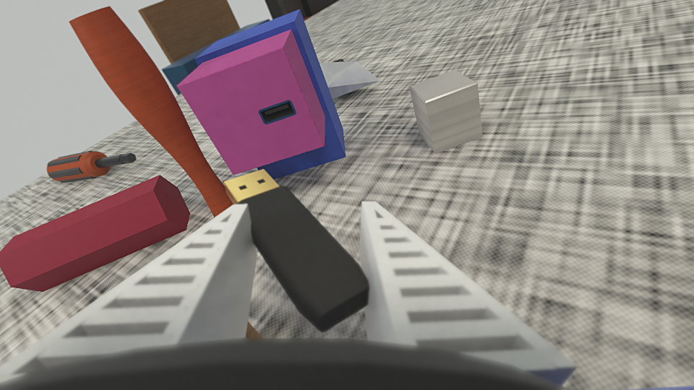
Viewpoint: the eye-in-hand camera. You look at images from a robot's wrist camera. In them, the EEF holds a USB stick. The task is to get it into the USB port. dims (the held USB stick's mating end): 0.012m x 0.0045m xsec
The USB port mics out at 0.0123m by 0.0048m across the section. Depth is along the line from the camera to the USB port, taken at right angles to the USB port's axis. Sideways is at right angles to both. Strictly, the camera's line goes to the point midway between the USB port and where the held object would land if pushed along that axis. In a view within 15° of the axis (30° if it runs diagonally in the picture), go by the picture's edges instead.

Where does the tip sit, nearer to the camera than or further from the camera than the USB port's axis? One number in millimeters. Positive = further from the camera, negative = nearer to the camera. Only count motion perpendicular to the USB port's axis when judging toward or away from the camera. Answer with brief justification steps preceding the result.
Tip at [245, 181], USB port at [277, 112]
Gap along the axis ≈ 44.1 mm
Pushed straight in, it lands at [267, 119]
Its miss has a component of 9.8 px further from the camera
Scale that way ≈ 2.35 px/mm
Offset = 9.8 / 2.35 = 4.2 mm
Final answer: +4.2

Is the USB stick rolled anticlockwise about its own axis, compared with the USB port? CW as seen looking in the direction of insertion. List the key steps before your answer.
Across its tip, its midline runs from [224, 187] to [264, 174]
Matched to the USB port, that would run from [227, 192] to [263, 169]
So it's rolled about 19° clockwise
Final answer: No

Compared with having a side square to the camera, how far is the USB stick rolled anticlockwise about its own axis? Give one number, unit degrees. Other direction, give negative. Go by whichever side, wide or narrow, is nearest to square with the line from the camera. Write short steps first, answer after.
Across its tip, its midline runs from [224, 187] to [264, 174]
Square to the camera, that would run from [227, 193] to [262, 168]
So it's rolled about 22° clockwise
Final answer: -22

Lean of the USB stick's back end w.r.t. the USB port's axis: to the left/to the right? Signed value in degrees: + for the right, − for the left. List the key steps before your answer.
Tip at [245, 181]
50 mm back along its center line: [344, 306]
If it were straight, that would be at [187, 346]
The difference has a component of 139.5 px to the right
At about 5.52 px/mm, that's 139.5 / 5.52 = 25.3 mm
Its back end leans asin(25.3 / 50) = 30° that way, so its tip points to the left
Final answer: +30
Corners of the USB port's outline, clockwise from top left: [260, 111], [289, 101], [294, 113], [265, 122]
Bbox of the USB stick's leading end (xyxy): [223, 168, 265, 194]
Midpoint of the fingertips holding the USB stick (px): [307, 229]
